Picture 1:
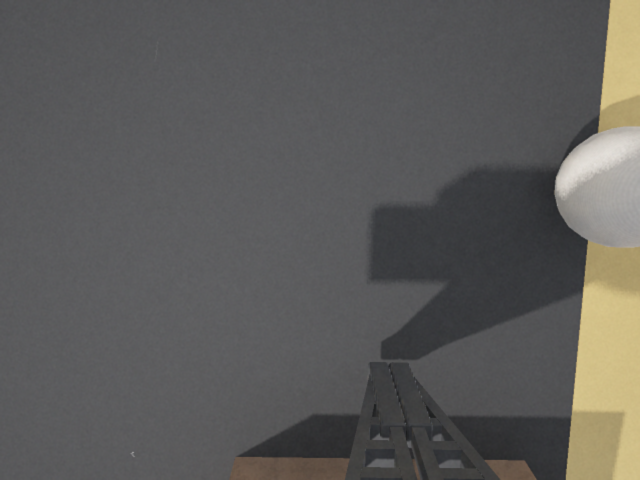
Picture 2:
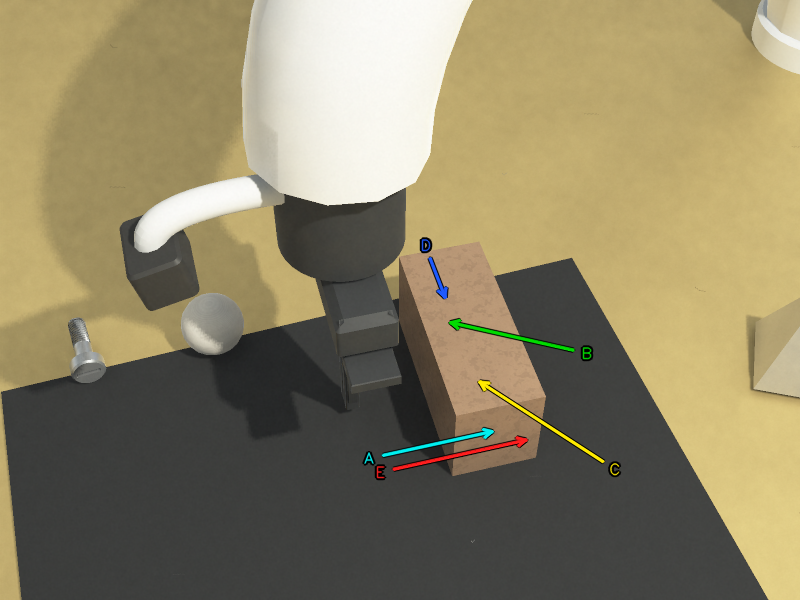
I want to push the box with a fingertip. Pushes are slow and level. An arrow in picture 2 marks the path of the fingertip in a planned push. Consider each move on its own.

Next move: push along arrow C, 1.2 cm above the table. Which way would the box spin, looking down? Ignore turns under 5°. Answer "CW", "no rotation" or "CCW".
CW

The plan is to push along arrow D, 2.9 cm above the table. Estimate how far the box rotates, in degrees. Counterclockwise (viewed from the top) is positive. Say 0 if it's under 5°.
0
